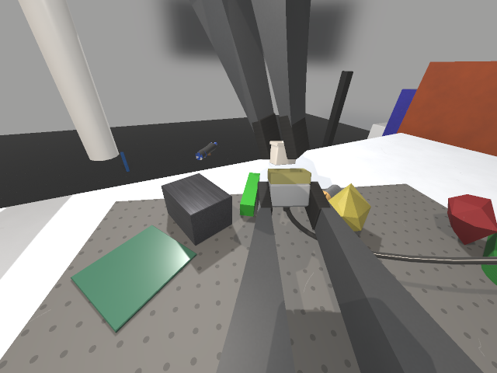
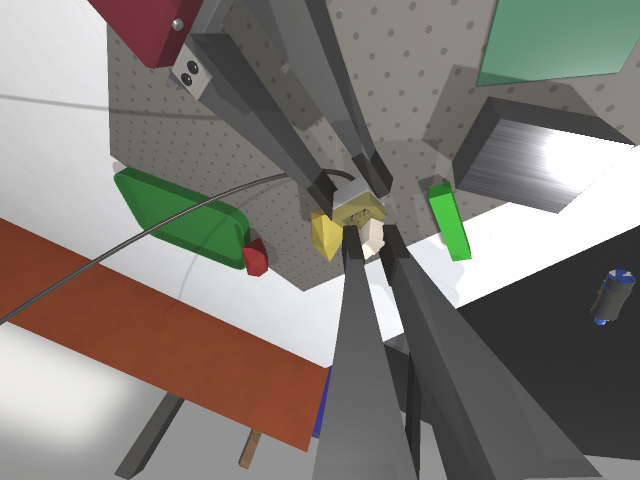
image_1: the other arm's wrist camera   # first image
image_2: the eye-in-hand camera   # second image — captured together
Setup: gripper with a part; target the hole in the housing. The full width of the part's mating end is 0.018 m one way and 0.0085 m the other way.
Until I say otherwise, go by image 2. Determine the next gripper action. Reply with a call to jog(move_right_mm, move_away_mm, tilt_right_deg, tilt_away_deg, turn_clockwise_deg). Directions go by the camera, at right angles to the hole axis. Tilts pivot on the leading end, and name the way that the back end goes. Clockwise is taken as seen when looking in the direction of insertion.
jog(-6.8, -4.6, 6, 2, 26)
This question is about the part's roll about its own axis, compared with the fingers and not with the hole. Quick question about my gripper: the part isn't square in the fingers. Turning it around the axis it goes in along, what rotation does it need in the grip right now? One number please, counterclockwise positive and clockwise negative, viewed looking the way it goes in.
20°
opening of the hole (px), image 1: (288, 170)
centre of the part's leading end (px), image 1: (282, 163)
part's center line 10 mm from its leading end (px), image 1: (284, 149)
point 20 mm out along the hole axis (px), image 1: (290, 141)
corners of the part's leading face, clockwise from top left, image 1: (268, 162), (288, 161), (295, 164), (275, 165)
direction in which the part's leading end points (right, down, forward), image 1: [-0.07, 0.93, 0.36]
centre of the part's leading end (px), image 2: (369, 228)
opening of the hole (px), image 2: (357, 218)
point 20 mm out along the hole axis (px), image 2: (358, 247)
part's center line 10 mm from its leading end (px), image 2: (368, 242)
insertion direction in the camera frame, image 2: [0.09, -0.83, 0.55]
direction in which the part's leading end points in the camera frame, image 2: [0.20, -0.81, 0.55]
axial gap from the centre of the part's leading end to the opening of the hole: 4.2 mm
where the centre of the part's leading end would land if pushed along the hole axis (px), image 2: (369, 222)
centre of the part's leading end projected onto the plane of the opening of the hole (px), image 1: (282, 168)
